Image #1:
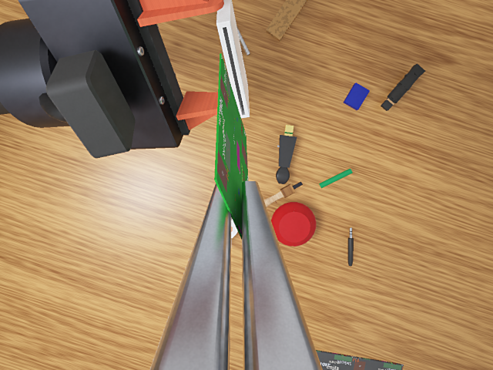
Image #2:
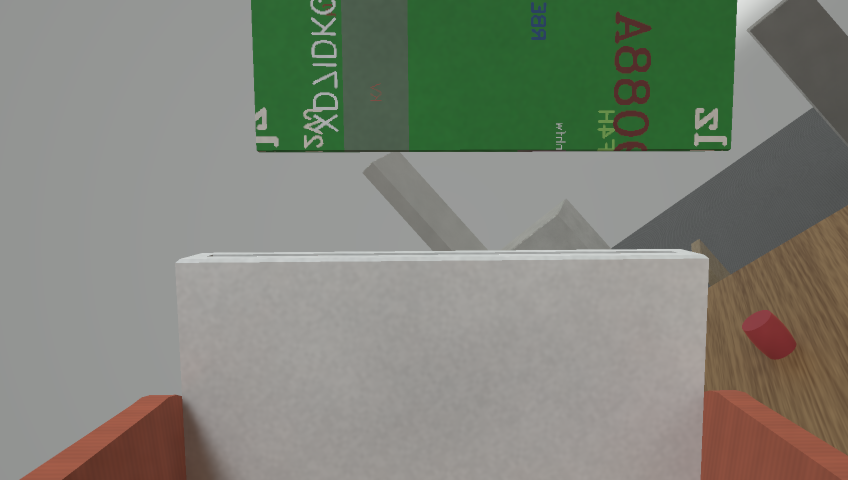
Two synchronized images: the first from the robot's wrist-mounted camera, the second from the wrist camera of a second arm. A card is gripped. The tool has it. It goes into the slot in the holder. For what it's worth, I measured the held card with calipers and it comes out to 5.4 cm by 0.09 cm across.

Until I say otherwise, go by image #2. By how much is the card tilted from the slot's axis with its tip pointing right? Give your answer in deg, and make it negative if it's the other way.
0

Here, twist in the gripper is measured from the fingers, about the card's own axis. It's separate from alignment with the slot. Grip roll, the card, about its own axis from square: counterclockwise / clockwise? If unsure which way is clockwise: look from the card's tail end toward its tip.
counterclockwise

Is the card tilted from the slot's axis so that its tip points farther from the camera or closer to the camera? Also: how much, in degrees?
0°

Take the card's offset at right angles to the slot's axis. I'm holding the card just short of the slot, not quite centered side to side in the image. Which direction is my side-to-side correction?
Leftward.

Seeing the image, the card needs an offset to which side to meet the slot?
The left

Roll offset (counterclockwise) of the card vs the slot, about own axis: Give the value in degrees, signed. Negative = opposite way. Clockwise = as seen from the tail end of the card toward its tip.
3

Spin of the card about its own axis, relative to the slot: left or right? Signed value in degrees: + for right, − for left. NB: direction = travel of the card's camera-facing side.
3

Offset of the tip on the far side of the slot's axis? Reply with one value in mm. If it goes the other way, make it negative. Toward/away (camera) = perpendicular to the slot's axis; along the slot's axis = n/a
-1.4
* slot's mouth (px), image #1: (235, 75)
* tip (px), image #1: (234, 98)
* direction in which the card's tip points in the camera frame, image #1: [-0.03, -0.75, 0.66]
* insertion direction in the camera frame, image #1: [-0.03, -0.75, 0.67]
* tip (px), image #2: (498, 151)
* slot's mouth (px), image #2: (441, 253)
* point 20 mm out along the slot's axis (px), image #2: (440, 81)
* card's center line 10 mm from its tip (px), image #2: (499, 61)
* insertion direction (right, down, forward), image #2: [0.01, 1.00, 0.10]
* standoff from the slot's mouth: 11.8 mm
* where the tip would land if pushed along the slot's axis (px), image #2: (498, 254)
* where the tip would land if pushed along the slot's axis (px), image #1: (234, 86)
